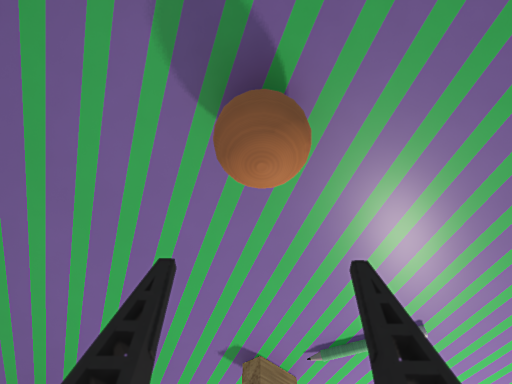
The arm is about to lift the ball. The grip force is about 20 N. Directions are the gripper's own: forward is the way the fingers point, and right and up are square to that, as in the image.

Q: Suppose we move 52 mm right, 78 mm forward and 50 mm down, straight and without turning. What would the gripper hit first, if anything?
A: Nothing

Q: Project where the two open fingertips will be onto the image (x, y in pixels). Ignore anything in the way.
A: (298, 219) and (400, 220)

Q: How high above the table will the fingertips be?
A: 25 mm

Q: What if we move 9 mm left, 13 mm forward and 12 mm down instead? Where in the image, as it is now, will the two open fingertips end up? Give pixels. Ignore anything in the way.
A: (164, 257) and (317, 259)

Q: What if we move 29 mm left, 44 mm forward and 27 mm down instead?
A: (142, 230) and (266, 231)

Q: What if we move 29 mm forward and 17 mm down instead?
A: (193, 237) and (332, 238)

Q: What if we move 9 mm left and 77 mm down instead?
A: (180, 369) and (307, 371)

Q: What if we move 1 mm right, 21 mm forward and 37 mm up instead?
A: (174, 141) and (357, 142)

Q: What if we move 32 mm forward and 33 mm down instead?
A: (198, 257) and (327, 259)

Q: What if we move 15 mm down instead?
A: (181, 290) and (343, 292)

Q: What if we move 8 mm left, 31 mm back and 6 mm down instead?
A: (132, 357) and (340, 360)
